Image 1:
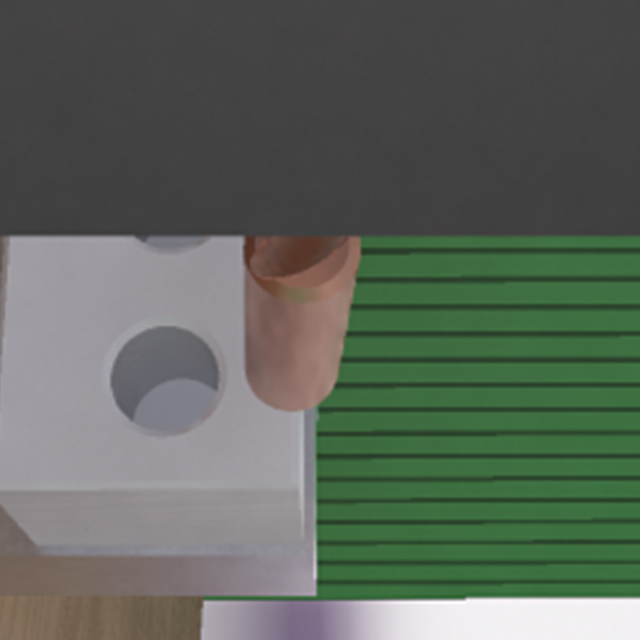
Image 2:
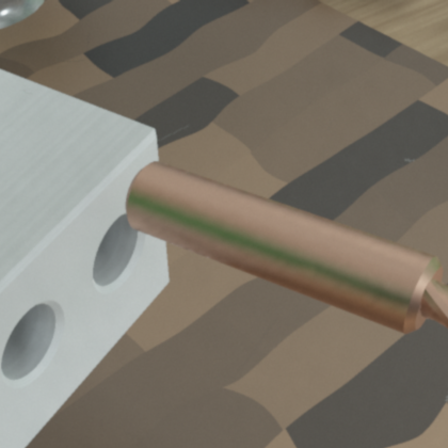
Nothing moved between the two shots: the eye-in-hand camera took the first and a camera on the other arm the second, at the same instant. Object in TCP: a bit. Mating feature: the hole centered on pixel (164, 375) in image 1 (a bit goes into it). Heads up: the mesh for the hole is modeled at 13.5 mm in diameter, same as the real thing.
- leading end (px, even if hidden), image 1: (291, 368)
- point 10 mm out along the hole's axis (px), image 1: (156, 353)
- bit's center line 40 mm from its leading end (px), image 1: (300, 266)
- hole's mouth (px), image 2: (120, 252)
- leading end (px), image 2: (141, 193)
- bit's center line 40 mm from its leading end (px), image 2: (379, 280)
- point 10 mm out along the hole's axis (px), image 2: (167, 274)
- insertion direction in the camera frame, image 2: [-0.82, -0.41, 0.40]
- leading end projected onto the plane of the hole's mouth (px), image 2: (112, 181)
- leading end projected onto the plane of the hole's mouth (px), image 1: (292, 380)
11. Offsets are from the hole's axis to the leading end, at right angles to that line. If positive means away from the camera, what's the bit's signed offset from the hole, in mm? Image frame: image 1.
-4.1 mm
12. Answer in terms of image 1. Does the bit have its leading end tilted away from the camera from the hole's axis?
yes
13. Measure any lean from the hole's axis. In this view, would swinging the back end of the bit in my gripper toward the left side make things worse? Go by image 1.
No
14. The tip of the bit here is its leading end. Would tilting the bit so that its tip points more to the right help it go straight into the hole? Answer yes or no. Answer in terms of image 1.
yes
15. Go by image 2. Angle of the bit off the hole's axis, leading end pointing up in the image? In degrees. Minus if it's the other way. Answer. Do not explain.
-2
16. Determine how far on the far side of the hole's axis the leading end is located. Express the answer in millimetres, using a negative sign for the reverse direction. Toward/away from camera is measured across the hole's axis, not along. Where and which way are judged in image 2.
-12.1
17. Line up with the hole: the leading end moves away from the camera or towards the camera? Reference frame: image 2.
away
